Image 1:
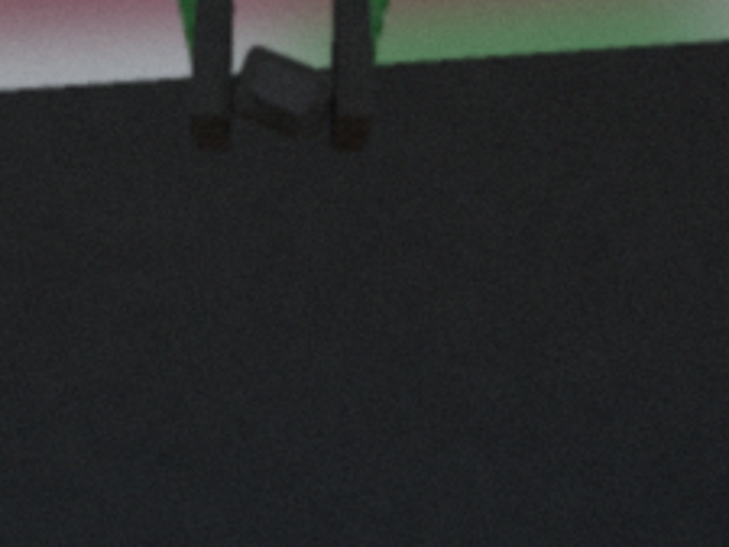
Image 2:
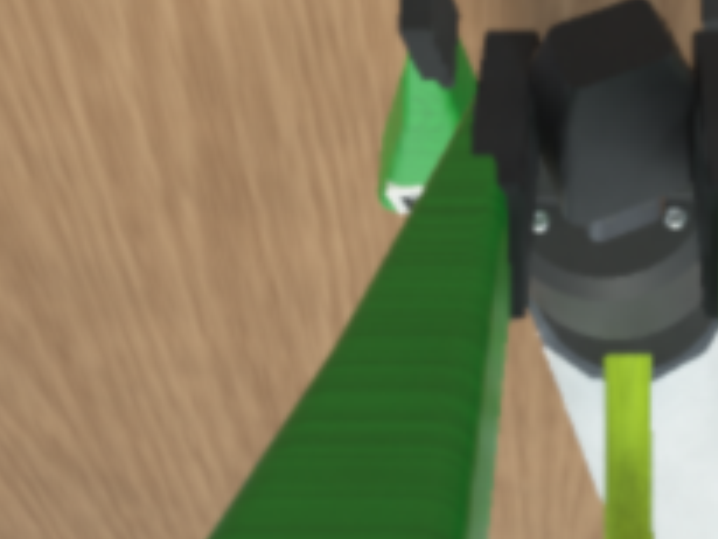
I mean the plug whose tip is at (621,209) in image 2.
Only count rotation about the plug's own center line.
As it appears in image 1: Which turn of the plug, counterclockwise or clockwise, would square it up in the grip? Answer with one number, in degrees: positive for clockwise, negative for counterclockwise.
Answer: -21
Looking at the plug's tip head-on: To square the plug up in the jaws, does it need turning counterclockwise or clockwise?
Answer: counterclockwise
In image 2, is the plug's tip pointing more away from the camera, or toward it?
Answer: away
